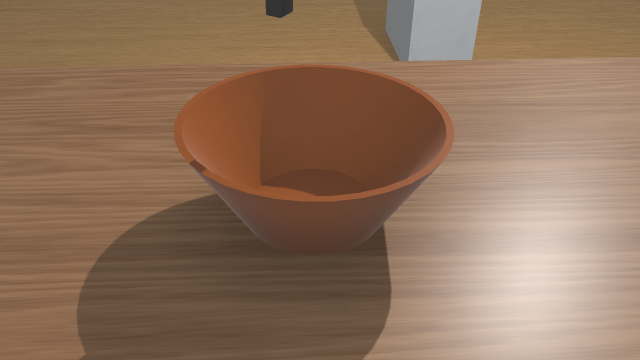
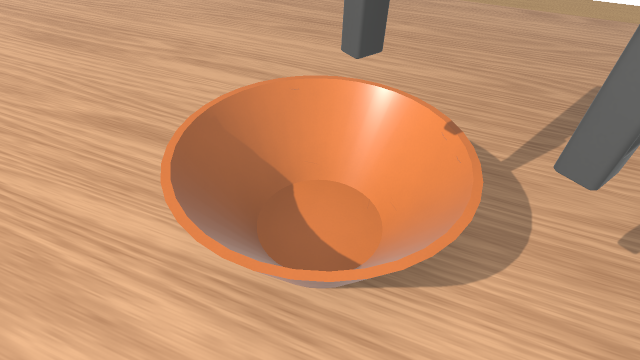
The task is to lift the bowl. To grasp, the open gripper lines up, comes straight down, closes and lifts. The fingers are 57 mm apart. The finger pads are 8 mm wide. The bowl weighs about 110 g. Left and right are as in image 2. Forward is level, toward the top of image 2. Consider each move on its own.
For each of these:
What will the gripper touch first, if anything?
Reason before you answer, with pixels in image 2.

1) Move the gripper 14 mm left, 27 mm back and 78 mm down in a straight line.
Path of the gripper's tip: [448, 98] to [365, 345]
Height above the table: 98 mm to 20 mm
After 78 mm, a finger hits the bowl at [308, 274].
Answer: The bowl

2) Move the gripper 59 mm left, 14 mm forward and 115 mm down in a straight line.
Path of the gripper's tip: [448, 98] to [257, 291]
Height above the table: 98 mm to -17 mm
After 54 mm, a finger hits the bowl at [410, 263].
Answer: The bowl

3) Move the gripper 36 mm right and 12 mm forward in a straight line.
Path of the gripper's tip: [448, 98] to [571, 78]
Height above the table: 98 mm to 98 mm
Nothing is in the way.
Answer: Nothing

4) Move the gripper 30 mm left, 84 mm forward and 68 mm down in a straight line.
Path of the gripper's tip: [448, 98] to [319, 129]
Height above the table: 98 mm to 30 mm
After 87 mm, a finger hits the bowl at [300, 90].
Answer: The bowl
